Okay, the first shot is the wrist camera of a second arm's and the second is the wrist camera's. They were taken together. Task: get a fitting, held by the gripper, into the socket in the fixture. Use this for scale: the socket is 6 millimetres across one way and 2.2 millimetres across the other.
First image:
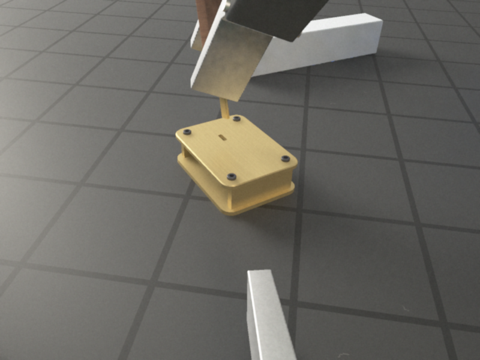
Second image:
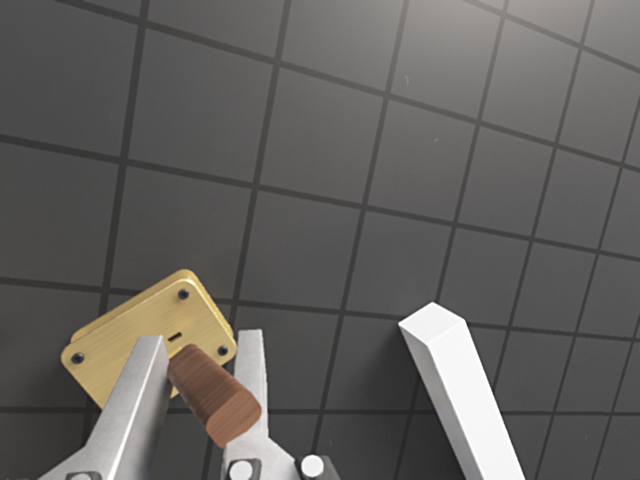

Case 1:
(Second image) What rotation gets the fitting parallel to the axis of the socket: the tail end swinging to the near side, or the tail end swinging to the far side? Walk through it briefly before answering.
Tip at (175, 352)
50 mm back along its center line: (219, 401)
If it were straight, that would be at (170, 438)
The difference has a component of 29.0 px to the near side
At about 3.64 px/mm, that's 29.0 / 3.64 = 8.0 mm
Its tail end leans asin(8.0 / 50) = 9° that way, so its tip points to the far side
Answer: far side
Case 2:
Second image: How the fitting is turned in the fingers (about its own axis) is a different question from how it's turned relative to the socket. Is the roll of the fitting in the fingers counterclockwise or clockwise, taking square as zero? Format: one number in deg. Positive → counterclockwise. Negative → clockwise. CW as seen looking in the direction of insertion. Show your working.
Across its tip, its midline runs from (168, 358) to (181, 347)
Square in the fingers, that would run from (167, 354) to (182, 351)
So it's rolled about 31° counterclockwise
Answer: 31
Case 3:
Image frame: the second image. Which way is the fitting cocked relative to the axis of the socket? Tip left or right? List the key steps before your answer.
Tip at (175, 352)
50 mm back along its center line: (219, 401)
If it were straight, that would be at (170, 438)
The difference has a component of 47.0 px right
At about 4.13 px/mm, that's 47.0 / 4.13 = 11.4 mm
Its tail end leans asin(11.4 / 50) = 13° that way, so its tip points left
Answer: left
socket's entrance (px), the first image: (222, 137)
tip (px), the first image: (225, 118)
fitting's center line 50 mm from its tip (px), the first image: (210, 4)
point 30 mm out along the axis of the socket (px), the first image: (223, 79)
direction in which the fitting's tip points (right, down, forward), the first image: [0.12, 0.92, 0.38]
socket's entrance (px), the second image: (174, 337)
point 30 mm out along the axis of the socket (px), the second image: (172, 374)
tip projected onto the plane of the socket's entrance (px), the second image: (175, 341)
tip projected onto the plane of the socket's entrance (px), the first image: (225, 137)
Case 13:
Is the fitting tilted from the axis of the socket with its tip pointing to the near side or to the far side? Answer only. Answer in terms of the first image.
near side
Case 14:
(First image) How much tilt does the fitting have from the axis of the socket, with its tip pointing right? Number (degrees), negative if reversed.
8
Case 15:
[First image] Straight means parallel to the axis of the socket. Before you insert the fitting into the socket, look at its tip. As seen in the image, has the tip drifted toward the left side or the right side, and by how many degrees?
The right side, 8 degrees
